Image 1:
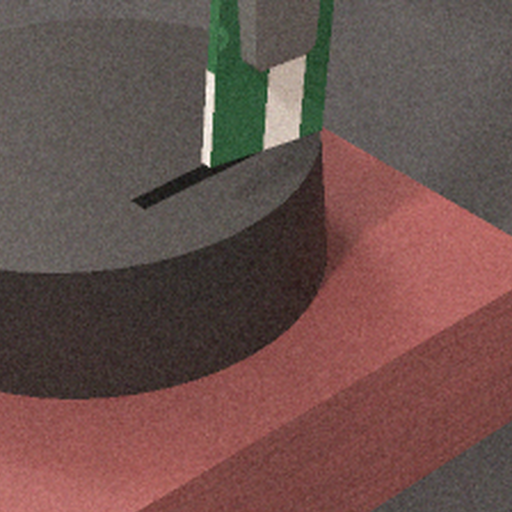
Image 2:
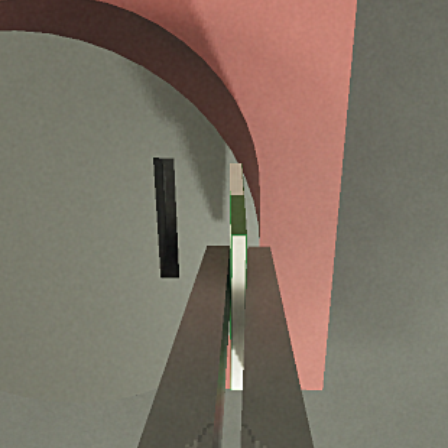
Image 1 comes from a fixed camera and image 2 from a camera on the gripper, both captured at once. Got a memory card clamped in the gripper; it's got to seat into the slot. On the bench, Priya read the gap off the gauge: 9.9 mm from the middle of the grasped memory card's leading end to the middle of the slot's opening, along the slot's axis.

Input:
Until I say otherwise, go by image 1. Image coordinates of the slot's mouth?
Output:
(197, 175)

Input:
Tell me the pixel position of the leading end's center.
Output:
(263, 146)

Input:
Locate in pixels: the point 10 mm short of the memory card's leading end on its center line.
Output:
(267, 91)

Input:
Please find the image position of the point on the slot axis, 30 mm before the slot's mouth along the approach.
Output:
(181, 14)

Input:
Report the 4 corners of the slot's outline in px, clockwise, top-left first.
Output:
(130, 200), (248, 142), (262, 151), (144, 209)

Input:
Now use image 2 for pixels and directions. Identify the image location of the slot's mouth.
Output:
(166, 220)

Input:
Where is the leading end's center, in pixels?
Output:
(235, 229)

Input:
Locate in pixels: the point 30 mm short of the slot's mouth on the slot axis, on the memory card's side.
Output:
(146, 314)

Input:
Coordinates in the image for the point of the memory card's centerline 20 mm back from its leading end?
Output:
(237, 279)

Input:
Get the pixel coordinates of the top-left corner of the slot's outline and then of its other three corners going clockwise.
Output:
(153, 157), (173, 158), (179, 278), (160, 277)

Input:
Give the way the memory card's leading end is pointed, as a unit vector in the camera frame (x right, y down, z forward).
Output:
[-0.04, -0.43, 0.90]

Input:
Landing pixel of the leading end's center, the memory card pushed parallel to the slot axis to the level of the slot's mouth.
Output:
(237, 203)

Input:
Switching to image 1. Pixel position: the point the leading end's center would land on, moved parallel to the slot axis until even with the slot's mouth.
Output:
(267, 198)

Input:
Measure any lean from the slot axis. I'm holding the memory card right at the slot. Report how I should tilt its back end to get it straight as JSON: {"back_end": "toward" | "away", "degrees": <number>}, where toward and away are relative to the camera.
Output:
{"back_end": "toward", "degrees": 3}

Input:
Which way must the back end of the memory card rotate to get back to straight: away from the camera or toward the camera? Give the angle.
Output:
Toward the camera, 3°

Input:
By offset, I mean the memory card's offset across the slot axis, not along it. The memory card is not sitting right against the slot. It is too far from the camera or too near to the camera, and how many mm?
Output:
Too near to the camera, by 8.1 mm.

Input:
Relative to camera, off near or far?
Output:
Near

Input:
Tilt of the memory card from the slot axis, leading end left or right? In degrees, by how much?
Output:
8° left

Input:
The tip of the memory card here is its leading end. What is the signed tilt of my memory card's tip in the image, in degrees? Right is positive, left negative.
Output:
-8°
